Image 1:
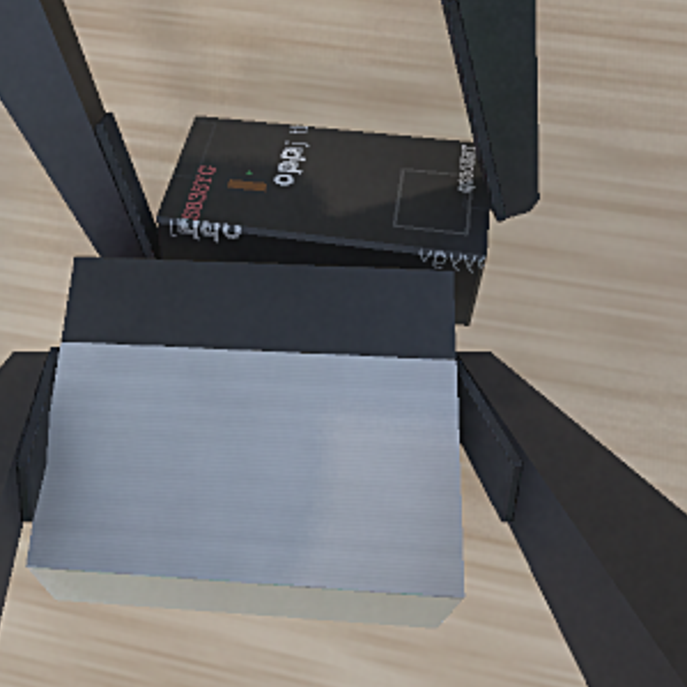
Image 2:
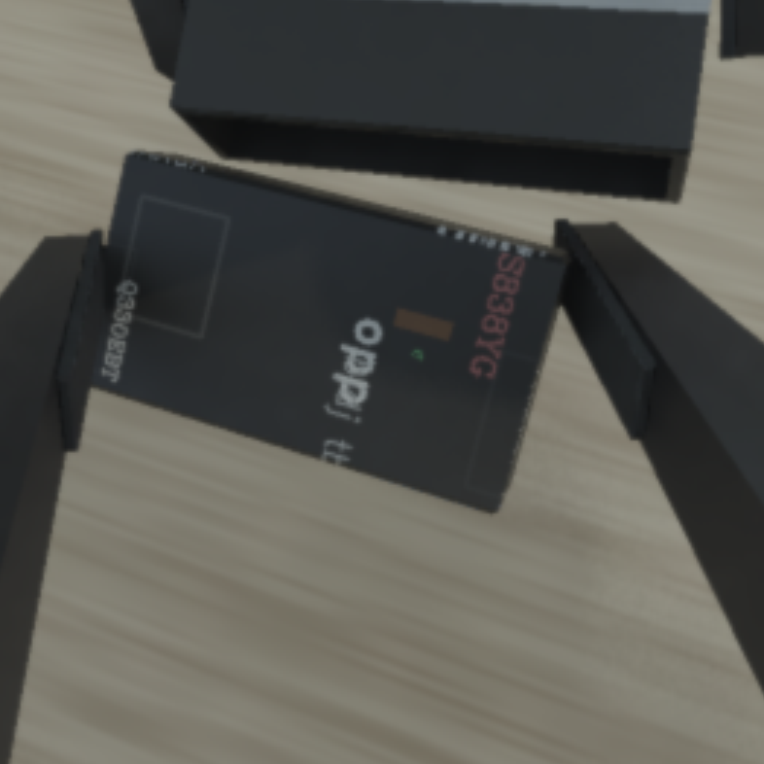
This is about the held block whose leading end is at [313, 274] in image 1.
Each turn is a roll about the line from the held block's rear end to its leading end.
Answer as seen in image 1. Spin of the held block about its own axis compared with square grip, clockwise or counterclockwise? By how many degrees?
clockwise, 18.5°
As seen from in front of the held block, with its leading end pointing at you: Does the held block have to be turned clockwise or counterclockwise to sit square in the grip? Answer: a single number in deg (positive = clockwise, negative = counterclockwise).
-18.5
